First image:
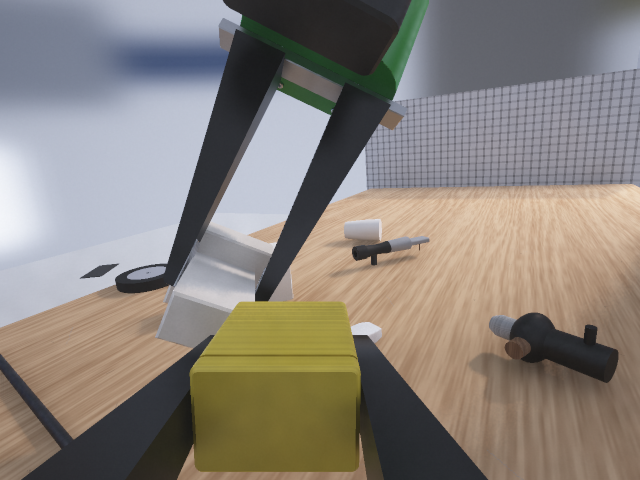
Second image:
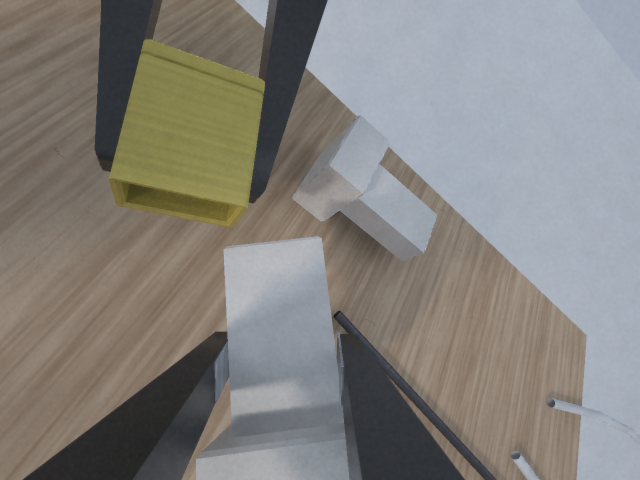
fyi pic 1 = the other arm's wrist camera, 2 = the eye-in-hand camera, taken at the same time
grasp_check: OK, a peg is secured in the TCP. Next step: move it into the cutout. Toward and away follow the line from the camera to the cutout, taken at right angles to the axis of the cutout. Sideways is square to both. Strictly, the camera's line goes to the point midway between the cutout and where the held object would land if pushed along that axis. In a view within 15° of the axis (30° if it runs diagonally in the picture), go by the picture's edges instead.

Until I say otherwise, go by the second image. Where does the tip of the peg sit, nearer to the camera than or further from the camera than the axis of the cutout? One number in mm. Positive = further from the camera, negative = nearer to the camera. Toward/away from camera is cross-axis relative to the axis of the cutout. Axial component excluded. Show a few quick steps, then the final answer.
The second image: leading end at [275, 248], cutout at [180, 206]
The first image: leading end at [205, 328], cutout at [291, 337]
Let g be the gap along the axis, d the offset away from the second image's camera, and s the offset to the right in the second image
s ≈ 28.6 mm
In the second image it looks 6.7 mm out along the axis: 0.95 g + 0.29 d - 0.04 s = 6.7
In the first image it looks -1.9 mm out along the axis: 0.4 g - 0.91 d - 0.04 s = -1.9
Solving: g = 7.1 mm, d = 3.9 mm
Answer: 3.9
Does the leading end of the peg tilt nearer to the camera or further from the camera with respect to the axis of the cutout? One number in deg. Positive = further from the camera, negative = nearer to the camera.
4
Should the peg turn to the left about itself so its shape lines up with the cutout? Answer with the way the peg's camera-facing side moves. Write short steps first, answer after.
Across its leading end, its midline runs from [233, 252] to [317, 243]
Matched to the cutout, that would run from [233, 248] to [314, 248]
So it's rolled about 24° to the left
Answer: No
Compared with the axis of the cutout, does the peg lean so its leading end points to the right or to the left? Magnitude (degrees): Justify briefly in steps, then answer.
Leading end at [275, 248]
50 mm back along its center line: [291, 427]
If it were straight, that would be at [255, 427]
The difference has a component of 34.2 px to the right
At about 3.68 px/mm, that's 34.2 / 3.68 = 9.3 mm
Its rear end leans asin(9.3 / 50) = 11° that way, so its leading end points to the left
Answer: 11 degrees left
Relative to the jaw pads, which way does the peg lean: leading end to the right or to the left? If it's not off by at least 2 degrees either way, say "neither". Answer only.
Left
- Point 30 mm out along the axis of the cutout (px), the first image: [297, 306]
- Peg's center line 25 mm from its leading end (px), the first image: [213, 299]
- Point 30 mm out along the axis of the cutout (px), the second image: [159, 315]
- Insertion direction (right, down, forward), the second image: [0.08, -0.96, 0.26]
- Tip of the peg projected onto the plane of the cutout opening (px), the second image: [278, 226]
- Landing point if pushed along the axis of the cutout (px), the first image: [198, 337]
